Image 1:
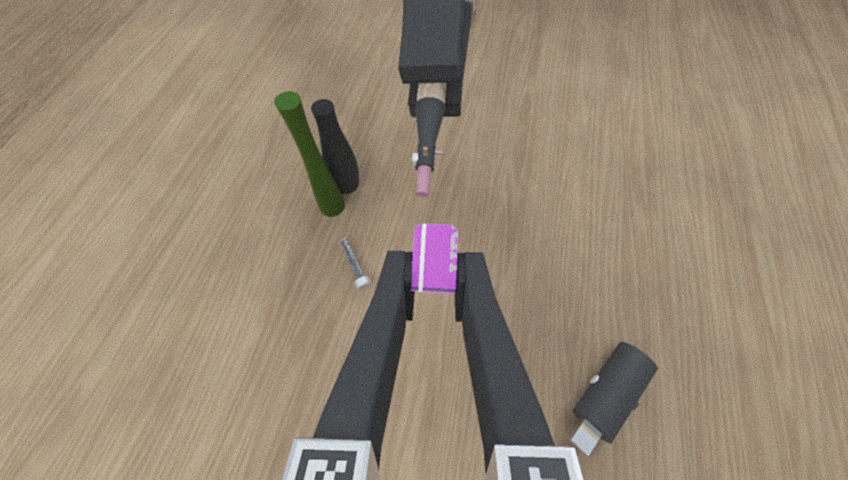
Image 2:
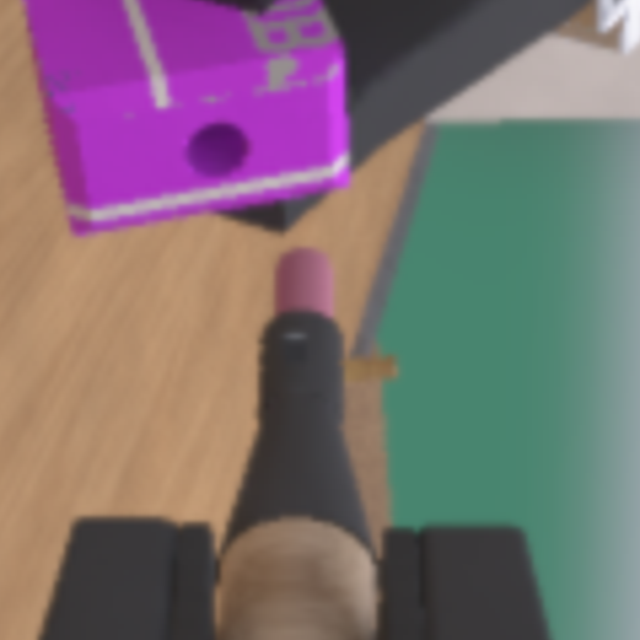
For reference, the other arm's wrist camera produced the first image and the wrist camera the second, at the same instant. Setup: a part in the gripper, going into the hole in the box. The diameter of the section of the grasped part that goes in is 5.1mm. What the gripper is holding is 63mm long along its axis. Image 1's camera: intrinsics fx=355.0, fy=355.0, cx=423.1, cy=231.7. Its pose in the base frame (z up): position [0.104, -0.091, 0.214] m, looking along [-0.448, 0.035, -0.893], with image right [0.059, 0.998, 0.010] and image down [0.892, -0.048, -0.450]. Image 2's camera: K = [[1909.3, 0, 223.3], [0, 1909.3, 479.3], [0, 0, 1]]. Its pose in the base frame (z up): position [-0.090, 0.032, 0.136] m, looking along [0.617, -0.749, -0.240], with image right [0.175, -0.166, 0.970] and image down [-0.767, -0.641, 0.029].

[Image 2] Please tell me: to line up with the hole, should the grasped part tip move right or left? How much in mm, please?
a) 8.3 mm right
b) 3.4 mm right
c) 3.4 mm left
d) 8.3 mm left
c
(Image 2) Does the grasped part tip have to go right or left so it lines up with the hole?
left
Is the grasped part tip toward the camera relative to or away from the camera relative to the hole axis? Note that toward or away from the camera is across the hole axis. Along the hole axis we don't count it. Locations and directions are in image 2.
away
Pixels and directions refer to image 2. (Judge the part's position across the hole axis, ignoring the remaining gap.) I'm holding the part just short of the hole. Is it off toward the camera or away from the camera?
It's off away from the camera.
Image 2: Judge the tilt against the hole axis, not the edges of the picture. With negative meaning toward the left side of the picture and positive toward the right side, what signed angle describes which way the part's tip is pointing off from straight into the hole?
+13°
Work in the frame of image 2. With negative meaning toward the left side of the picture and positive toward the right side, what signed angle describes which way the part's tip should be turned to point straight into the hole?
-13°
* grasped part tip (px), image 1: (422, 194)
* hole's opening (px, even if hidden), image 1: (438, 227)
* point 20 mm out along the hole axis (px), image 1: (440, 176)
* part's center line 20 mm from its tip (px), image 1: (426, 148)
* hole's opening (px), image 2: (217, 151)
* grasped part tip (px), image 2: (303, 268)
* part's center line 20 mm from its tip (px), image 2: (300, 410)
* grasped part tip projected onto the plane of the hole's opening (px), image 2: (275, 199)
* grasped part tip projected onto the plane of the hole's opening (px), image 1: (420, 225)
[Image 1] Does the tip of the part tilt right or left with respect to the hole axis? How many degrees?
left, 1°
